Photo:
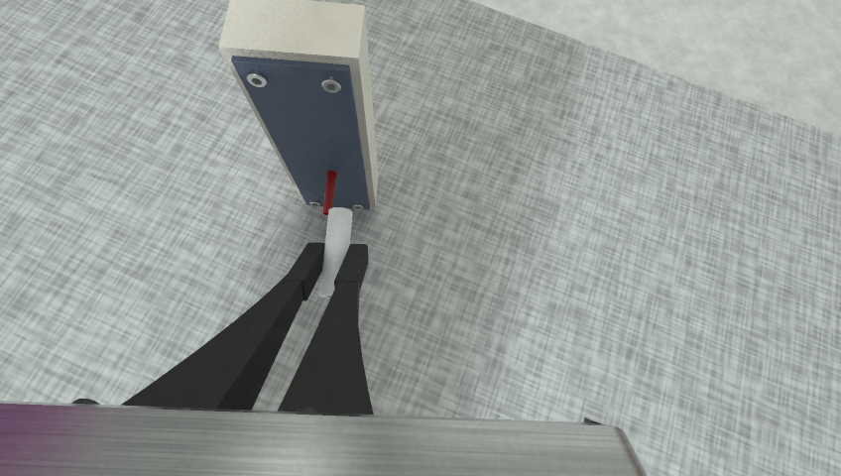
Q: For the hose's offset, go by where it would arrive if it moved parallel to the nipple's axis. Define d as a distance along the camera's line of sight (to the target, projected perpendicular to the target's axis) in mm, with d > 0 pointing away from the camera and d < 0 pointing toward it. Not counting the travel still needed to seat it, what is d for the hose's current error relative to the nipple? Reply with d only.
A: -6

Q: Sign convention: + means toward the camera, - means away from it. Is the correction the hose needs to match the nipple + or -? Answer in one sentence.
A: The correction is -.

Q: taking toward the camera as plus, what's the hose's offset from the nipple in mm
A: +6 mm

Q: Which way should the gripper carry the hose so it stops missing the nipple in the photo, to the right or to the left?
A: It should carry it to the left.

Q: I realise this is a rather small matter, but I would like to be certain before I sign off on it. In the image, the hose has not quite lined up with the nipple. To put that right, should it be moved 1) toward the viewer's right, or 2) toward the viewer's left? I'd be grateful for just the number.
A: 2

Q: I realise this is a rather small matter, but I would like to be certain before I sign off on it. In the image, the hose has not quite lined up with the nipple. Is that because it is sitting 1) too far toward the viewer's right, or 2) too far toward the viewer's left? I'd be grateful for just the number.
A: 1
